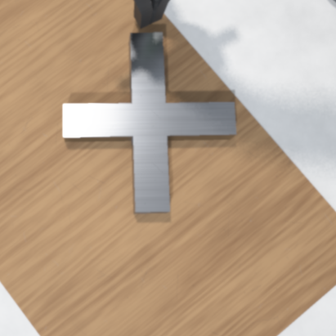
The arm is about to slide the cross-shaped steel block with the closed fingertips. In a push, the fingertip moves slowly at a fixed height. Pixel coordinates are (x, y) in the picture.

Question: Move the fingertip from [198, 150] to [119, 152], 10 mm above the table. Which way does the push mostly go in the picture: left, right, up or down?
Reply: left

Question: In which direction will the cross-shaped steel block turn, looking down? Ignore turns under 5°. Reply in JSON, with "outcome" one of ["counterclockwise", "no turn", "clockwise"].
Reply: {"outcome": "clockwise"}
